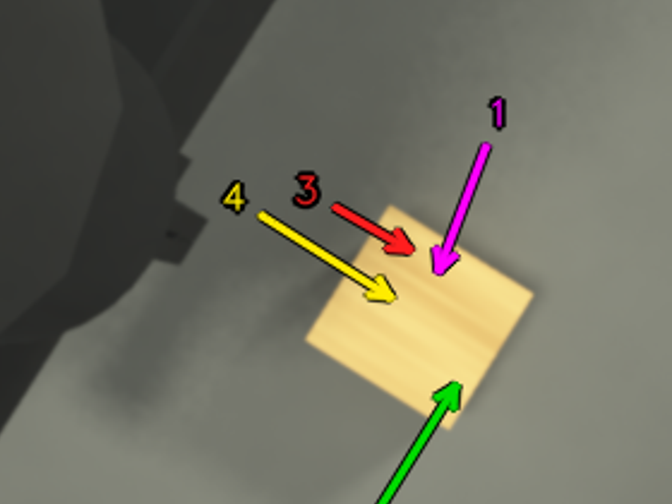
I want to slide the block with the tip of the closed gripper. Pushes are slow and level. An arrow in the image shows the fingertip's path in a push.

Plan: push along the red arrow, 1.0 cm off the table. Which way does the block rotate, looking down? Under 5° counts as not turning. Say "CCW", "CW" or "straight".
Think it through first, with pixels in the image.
The push goes from [335, 207] to [409, 249].
In the image, it goes mostly right.
The center of mass is at [422, 317].
The push's line passes above the center of mass.
Pushing right, above the center of mass, turns it clockwise.
Answer: CW
